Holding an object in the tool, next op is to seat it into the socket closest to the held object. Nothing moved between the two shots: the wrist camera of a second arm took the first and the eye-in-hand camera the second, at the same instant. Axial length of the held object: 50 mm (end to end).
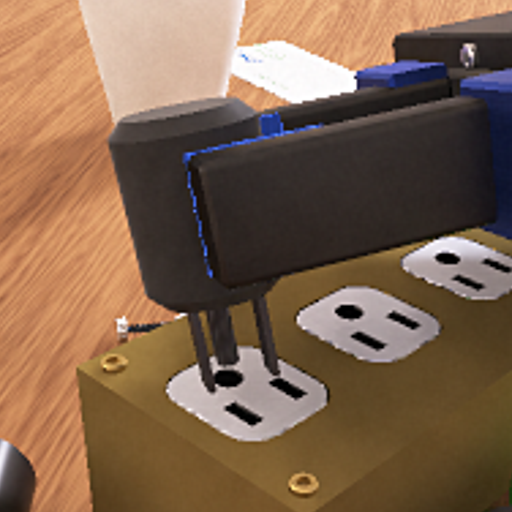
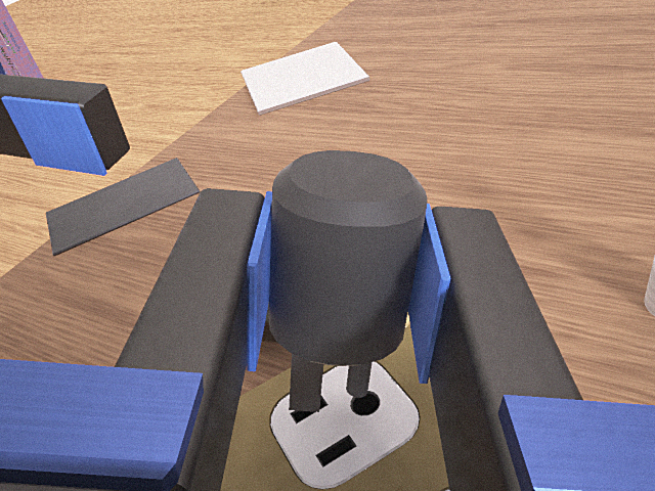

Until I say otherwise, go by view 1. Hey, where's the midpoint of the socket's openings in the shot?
[247, 390]
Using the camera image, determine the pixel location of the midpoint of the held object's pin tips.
[235, 372]
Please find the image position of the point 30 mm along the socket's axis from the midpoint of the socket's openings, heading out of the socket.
[249, 257]
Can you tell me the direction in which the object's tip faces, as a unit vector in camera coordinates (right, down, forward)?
[0.17, 0.89, 0.42]
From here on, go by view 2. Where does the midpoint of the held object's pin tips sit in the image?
[329, 389]
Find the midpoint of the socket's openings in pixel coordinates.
[342, 416]
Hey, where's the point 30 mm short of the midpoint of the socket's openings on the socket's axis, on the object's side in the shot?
[311, 321]
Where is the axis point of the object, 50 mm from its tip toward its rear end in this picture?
[351, 176]
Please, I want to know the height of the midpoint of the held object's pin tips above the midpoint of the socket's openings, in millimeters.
6.0 mm
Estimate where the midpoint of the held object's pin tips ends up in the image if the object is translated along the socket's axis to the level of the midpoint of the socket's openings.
[335, 405]
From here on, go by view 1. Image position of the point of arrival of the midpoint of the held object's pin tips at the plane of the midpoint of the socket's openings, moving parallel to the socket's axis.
[235, 396]
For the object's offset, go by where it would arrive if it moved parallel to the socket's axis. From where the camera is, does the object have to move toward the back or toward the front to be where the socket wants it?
back
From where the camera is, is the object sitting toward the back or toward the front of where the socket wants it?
front
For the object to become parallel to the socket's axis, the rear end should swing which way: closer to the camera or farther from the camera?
Closer
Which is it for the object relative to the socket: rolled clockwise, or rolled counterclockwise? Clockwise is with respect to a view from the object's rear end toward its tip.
Clockwise
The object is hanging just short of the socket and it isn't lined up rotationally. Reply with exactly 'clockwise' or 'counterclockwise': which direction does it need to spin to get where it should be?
counterclockwise
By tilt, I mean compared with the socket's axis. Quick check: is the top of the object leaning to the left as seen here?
Yes.
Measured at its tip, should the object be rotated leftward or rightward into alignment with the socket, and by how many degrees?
Leftward, 11.7°
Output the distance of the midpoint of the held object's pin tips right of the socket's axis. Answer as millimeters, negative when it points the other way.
-2.5
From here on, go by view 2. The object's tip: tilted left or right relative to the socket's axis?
Left
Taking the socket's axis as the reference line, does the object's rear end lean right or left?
Right
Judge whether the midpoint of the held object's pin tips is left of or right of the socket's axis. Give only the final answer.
Left
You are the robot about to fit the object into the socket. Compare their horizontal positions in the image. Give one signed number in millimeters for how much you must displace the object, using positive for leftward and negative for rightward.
-0.7 mm
